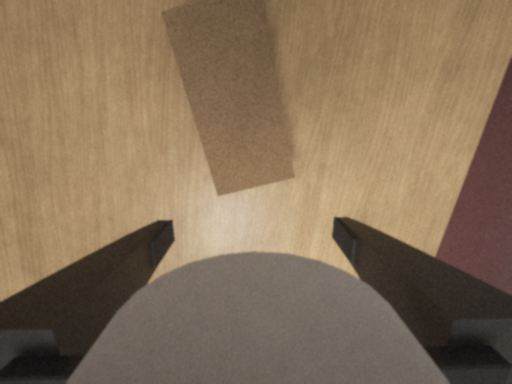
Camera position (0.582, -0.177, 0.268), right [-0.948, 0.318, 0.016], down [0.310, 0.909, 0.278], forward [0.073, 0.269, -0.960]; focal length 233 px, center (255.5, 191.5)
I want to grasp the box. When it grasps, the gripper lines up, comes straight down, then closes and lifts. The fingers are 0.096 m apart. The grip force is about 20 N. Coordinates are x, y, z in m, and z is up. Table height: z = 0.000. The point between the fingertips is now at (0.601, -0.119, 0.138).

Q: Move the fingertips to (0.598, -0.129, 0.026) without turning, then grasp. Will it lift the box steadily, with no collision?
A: Yes

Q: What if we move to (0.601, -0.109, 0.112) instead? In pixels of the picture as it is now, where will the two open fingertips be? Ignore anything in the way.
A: (191, 226) and (323, 224)

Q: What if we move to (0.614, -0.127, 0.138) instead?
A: (148, 225) and (308, 222)

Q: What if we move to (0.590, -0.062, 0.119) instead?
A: (226, 281) and (355, 278)

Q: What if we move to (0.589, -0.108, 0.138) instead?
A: (199, 240) and (354, 237)
